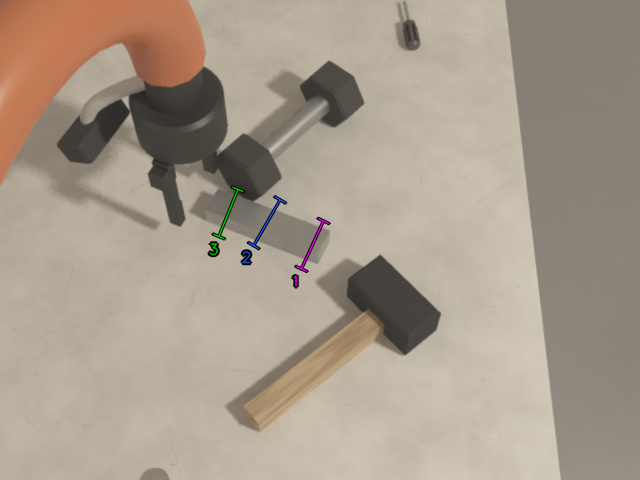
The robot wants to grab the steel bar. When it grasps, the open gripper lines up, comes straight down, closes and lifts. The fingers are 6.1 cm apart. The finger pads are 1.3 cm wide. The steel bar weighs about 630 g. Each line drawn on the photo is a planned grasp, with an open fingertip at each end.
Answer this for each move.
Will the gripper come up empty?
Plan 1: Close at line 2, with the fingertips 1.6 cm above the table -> No.
